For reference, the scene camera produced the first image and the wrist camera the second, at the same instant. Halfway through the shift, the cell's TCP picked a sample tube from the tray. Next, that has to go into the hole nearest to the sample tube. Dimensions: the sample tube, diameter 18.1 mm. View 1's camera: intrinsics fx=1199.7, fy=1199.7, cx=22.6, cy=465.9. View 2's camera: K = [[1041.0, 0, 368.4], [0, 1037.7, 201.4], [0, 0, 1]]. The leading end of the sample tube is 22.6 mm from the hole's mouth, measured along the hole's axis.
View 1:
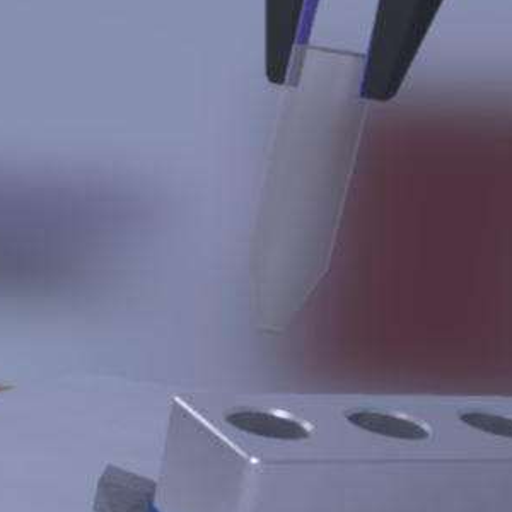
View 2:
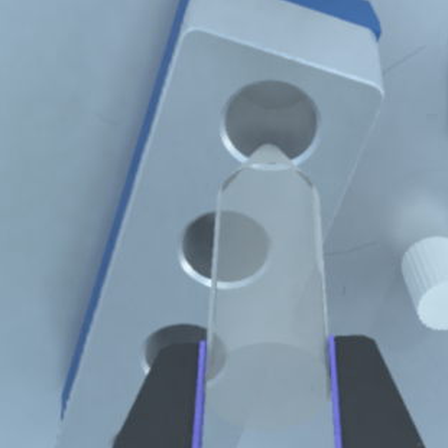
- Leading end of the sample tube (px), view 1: (269, 331)
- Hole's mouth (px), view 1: (268, 422)
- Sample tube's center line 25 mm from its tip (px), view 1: (295, 220)
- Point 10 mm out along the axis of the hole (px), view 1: (276, 382)
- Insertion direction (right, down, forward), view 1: [-0.12, 0.92, 0.38]
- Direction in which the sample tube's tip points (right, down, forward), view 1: [-0.17, 0.93, 0.32]
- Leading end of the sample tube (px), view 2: (268, 154)
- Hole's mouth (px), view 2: (271, 126)
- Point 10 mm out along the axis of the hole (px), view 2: (269, 149)
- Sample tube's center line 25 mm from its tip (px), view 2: (268, 235)
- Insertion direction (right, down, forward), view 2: [-0.05, -0.53, 0.85]
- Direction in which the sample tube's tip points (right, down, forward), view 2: [-0.08, -0.59, 0.80]
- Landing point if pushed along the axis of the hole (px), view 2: (271, 101)
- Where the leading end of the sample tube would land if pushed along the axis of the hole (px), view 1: (250, 424)
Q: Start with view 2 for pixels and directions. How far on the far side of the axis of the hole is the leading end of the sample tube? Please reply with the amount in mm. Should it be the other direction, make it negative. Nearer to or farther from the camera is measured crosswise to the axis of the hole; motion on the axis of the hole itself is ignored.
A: -6.0
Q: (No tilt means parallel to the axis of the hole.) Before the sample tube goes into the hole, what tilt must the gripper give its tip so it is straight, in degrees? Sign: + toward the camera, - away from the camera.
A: -4°
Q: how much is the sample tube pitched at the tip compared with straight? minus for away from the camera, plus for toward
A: +4°
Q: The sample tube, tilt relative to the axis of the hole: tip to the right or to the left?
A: Left
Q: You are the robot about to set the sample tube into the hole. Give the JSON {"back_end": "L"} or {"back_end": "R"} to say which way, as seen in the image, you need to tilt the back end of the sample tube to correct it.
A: {"back_end": "L"}
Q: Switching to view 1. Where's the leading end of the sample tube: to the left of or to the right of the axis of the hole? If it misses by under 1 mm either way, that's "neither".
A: Left
